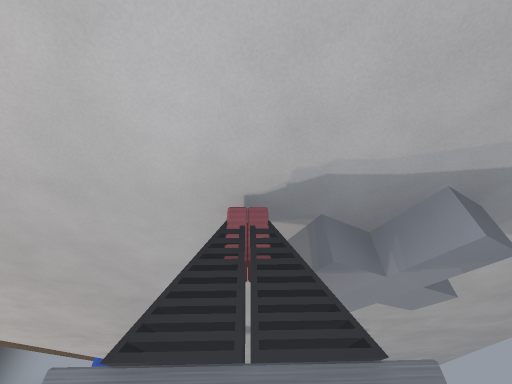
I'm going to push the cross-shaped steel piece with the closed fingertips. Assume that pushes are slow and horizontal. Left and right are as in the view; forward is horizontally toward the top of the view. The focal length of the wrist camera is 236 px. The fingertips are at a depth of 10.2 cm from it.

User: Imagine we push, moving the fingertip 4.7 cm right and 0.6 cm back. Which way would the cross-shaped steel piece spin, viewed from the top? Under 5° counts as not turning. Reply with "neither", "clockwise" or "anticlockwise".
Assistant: clockwise

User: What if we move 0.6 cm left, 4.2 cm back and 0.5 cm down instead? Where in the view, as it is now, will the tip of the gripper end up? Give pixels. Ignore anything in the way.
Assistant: [239, 254]
